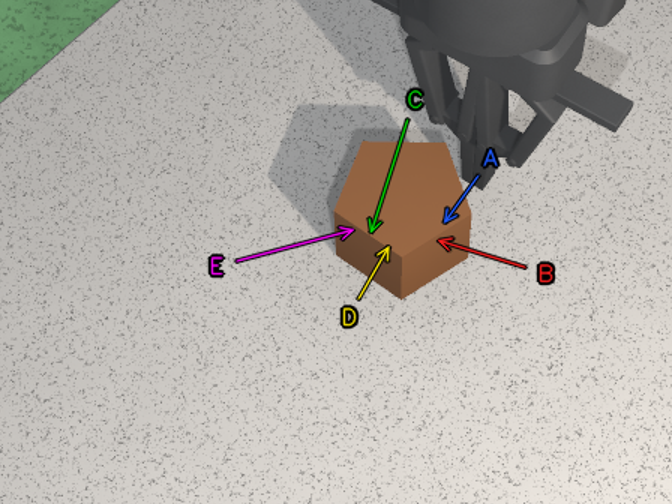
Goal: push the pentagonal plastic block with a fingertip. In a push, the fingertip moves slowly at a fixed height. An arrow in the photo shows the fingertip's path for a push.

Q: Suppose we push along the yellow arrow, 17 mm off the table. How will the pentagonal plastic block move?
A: It slides along with almost no turn.
